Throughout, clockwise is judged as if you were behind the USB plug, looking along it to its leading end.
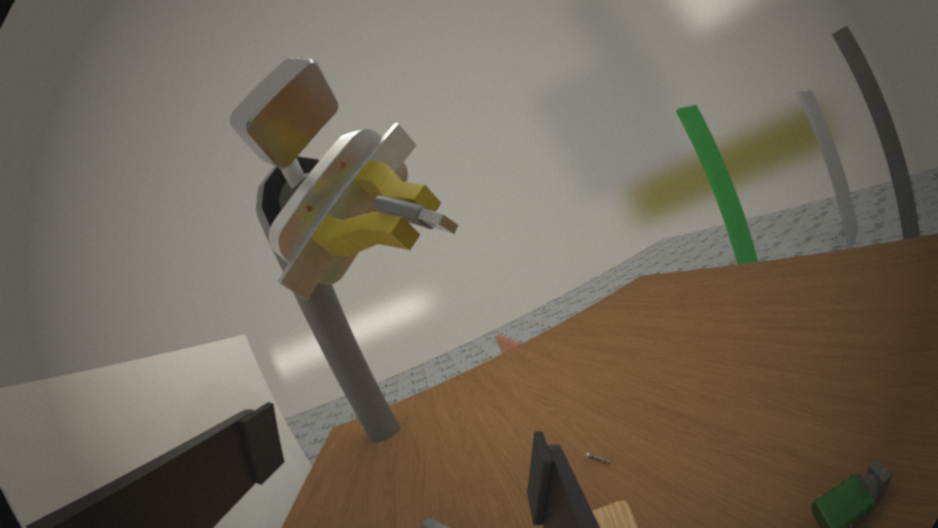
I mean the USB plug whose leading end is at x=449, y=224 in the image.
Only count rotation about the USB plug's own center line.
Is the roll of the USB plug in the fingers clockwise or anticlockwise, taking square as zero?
clockwise
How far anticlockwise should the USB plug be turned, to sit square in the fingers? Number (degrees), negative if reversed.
14.3
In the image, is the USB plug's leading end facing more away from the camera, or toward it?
toward
